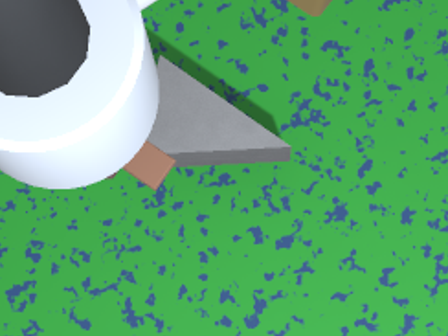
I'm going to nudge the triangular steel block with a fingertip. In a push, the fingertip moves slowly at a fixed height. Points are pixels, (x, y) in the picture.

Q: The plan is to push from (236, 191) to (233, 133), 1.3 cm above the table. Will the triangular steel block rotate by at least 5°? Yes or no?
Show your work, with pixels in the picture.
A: In the picture, it goes mostly up.
The center of mass is at (195, 126).
The push's line passes right of the center of mass.
Pushing up, right of the center of mass, turns it counterclockwise.
Answer: Yes
